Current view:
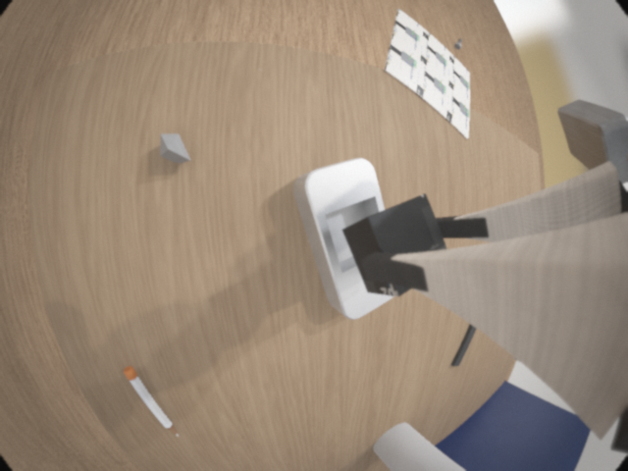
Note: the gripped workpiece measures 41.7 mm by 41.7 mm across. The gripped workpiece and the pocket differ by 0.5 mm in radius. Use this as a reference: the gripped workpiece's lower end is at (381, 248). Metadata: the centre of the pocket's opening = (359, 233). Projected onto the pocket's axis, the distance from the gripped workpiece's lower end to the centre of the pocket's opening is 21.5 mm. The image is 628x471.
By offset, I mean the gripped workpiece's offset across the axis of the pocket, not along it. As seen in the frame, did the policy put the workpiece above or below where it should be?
Below
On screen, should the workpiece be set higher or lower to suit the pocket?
higher
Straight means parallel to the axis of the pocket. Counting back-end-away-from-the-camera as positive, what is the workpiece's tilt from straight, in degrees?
-10.9 degrees
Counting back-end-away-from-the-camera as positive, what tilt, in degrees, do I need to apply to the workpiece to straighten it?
10.9 degrees
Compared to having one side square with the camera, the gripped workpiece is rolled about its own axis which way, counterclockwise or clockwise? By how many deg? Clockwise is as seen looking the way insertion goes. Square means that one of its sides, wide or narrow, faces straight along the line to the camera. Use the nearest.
12.4° counterclockwise
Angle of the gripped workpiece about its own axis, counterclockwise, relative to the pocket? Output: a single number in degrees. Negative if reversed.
0.0
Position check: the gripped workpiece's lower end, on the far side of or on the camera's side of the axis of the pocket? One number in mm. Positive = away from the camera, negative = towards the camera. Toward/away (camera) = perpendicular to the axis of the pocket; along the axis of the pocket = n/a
+4.7
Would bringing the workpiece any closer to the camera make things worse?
No
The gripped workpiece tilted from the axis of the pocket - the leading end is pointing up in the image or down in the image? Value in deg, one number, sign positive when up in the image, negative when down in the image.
-13.0
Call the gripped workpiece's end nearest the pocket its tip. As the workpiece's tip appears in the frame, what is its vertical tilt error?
Tip tilted down
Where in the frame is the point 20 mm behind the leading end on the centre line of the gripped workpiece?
(399, 244)
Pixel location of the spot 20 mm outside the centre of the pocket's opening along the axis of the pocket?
(376, 236)
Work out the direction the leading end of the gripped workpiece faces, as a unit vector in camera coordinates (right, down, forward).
[-0.24, 0.15, 0.96]
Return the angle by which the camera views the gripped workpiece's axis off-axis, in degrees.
30.9
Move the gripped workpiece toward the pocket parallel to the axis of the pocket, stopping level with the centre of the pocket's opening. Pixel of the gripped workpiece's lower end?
(362, 243)
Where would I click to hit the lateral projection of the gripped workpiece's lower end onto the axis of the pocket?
(378, 237)
